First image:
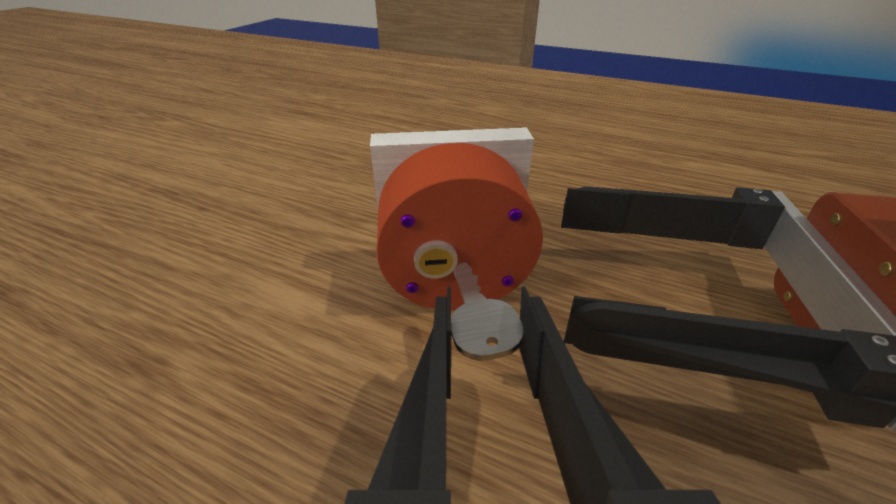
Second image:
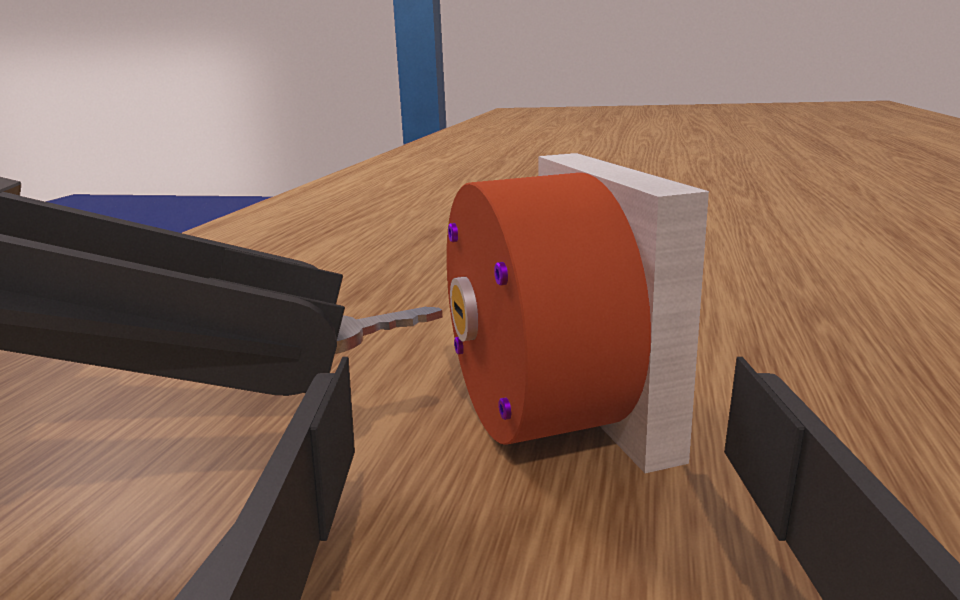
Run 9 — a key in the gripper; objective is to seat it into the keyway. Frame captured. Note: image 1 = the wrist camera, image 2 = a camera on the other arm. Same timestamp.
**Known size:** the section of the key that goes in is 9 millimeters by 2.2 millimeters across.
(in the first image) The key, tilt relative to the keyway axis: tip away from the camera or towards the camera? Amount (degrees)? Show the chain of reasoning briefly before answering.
If it were straight, the key would be seen about 41° from end-on
It's seen about 42° from end-on
Its tail end leans 42 - 41 = 1° away from the camera, so its tip points towards the camera
Answer: towards, 1 deg
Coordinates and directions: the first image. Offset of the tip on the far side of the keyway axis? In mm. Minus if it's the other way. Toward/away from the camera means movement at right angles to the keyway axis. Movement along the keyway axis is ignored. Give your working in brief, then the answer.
The first image: tip at (463,265), keyway at (436,262)
The second image: tip at (440,312), keyway at (458,309)
Let g be the gap along the axis, d the offset away from the first image's camera, and s the offset to the right in the first image
s ≈ 11.1 mm
In the first image it looks 2.6 mm out along the axis: 0.64 g + 0.77 d - 0.04 s = 2.6
In the second image it looks 5.0 mm out along the axis: 0.97 g + 0.06 d - 0.23 s = 5.0
Solving: g = 8.0 mm, d = -2.7 mm
Answer: -2.7
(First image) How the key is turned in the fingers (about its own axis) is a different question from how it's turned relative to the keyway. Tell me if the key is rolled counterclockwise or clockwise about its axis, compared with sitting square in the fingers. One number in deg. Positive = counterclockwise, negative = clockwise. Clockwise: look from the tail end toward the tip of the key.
4
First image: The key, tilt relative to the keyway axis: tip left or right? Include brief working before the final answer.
Tip at (463,265)
30 mm back along its center line: (482,317)
If it were straight, that would be at (473,317)
The difference has a component of 8.4 px right
At about 2.74 px/mm, that's 8.4 / 2.74 = 3.1 mm
Its tail end leans asin(3.1 / 30) = 6° that way, so its tip points left
Answer: left
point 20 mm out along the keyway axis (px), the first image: (440,293)
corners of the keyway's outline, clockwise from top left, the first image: (425,260), (447,258), (447,264), (425,265)
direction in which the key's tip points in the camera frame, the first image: [-0.21, -0.61, 0.76]
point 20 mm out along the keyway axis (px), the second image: (392,319)
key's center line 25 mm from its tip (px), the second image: (352,329)
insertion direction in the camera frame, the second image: [0.95, -0.13, 0.27]
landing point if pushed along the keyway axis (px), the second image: (468,308)
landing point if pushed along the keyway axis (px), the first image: (460,253)
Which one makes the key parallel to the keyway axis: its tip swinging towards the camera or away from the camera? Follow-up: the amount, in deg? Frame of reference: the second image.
towards, 5 deg
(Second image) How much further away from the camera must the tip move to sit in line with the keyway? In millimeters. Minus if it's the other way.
11.5
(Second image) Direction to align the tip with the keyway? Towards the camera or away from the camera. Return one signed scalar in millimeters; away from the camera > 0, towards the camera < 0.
11.5
